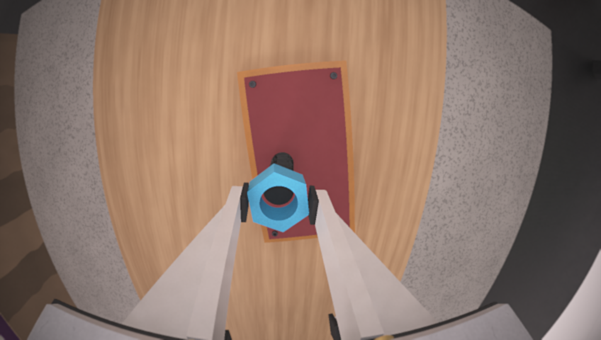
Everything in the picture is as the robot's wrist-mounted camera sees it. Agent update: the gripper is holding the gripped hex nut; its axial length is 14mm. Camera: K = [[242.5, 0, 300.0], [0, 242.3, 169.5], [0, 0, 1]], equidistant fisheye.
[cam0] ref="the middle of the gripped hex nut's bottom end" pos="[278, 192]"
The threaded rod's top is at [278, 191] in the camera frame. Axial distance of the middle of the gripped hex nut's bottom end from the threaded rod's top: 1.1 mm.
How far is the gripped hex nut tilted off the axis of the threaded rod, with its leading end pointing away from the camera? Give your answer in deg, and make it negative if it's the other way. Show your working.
If it were straight, the gripped hex nut would be seen about 23° from end-on
It's seen about 22° from end-on
Its back end leans 23 - 22 = 1° towards the camera, so its leading end points away from the camera
Answer: 1
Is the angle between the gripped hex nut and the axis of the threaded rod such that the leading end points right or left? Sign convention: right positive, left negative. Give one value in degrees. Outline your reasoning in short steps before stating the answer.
Leading end at [278, 192]
10 mm back along its center line: [278, 200]
If it were straight, that would be at [276, 200]
The difference has a component of 1.7 px right
At about 2.21 px/mm, that's 1.7 / 2.21 = 0.8 mm
Its back end leans asin(0.8 / 10) = 5° that way, so its leading end points left
Answer: -5
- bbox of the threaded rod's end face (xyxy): [263, 177, 292, 204]
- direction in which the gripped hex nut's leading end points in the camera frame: [-0.11, -0.30, 0.95]
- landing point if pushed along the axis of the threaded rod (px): [278, 191]
